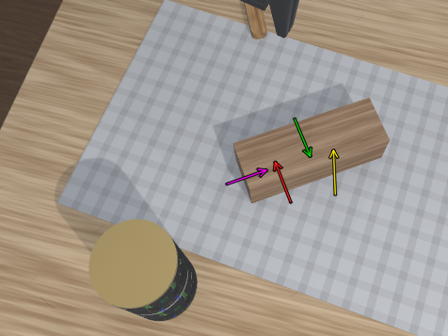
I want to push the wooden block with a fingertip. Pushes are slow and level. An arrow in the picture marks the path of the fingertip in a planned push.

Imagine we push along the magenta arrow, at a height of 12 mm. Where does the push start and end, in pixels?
From (226, 184) to (266, 170)

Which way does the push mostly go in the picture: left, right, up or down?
right

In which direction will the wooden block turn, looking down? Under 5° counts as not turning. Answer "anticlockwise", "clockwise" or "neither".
neither
